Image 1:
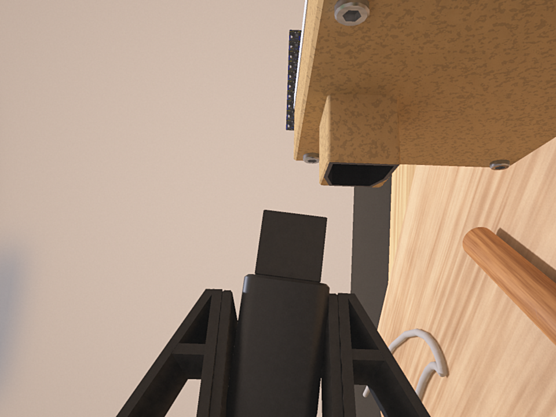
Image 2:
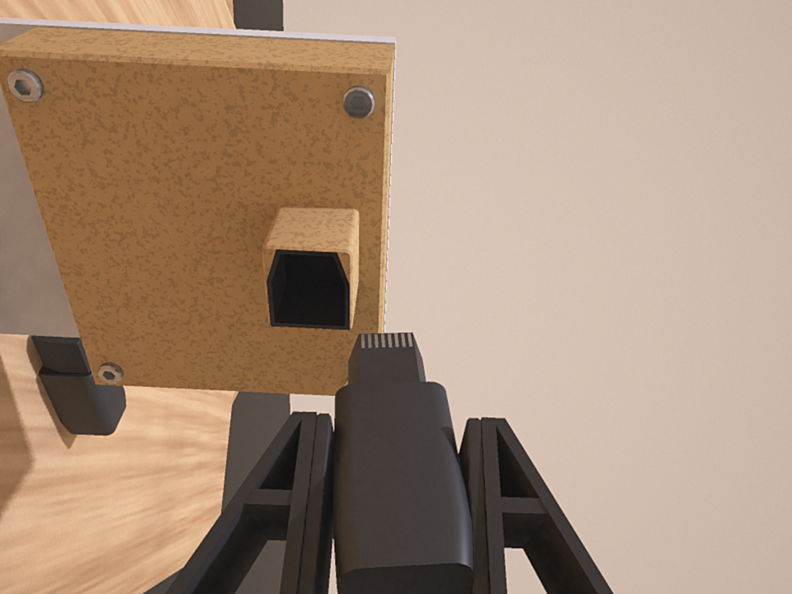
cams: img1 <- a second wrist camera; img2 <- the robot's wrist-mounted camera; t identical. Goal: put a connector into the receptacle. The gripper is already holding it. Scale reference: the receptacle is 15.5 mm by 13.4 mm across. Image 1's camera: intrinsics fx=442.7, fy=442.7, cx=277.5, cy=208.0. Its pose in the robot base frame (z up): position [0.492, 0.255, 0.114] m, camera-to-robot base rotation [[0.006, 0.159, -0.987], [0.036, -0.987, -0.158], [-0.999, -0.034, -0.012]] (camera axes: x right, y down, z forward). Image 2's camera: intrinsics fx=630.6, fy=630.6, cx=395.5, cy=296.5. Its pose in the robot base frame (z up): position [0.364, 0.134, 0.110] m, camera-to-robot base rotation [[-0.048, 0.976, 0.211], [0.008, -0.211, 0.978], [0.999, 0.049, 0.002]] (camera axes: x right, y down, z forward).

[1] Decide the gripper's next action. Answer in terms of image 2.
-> Swing the connector's rear end 6° to the left, pivoting on its tip. Shift the connector 0.0154 m to the left and 0.0042 m nearer to the camera. Then push it straight in.
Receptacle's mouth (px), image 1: (356, 175)
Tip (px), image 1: (294, 221)
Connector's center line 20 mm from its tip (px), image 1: (282, 316)
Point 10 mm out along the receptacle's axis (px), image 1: (357, 217)
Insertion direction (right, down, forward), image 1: [0.03, -0.97, 0.24]
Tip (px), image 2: (385, 365)
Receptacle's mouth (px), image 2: (308, 291)
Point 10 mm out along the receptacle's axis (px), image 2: (300, 324)
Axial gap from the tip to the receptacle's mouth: 0.0127 m
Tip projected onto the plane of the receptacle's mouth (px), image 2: (388, 320)
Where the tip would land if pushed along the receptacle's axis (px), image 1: (295, 164)
